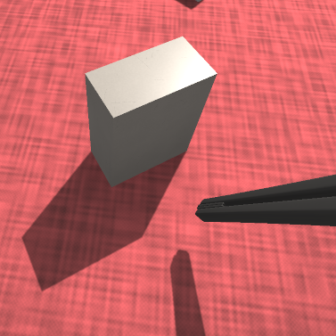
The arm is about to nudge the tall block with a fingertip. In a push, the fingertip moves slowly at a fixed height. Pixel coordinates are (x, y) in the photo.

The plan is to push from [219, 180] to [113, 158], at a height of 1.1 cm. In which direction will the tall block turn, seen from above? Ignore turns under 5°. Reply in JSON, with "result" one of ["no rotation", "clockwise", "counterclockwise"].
{"result": "clockwise"}
